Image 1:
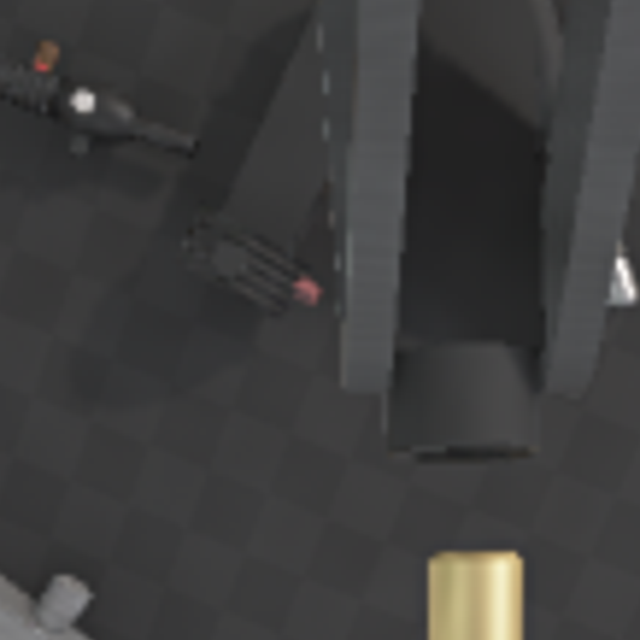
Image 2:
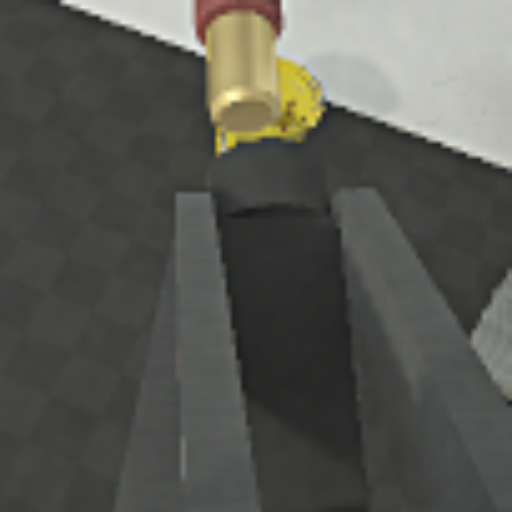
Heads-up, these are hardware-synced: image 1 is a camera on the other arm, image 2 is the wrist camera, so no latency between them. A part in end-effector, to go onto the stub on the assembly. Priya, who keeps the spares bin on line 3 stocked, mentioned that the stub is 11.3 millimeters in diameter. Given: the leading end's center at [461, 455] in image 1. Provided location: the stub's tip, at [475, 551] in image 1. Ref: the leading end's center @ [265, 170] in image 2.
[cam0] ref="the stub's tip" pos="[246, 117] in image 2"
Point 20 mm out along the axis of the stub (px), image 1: [477, 381]
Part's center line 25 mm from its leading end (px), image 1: [459, 239]
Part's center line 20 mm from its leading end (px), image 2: [277, 291]
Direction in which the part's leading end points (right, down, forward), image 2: [-0.03, -0.82, 0.58]
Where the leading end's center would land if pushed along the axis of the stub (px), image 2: [259, 111]
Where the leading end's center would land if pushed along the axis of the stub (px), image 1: [460, 550]

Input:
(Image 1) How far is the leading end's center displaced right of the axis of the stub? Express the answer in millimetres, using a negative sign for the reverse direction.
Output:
-2
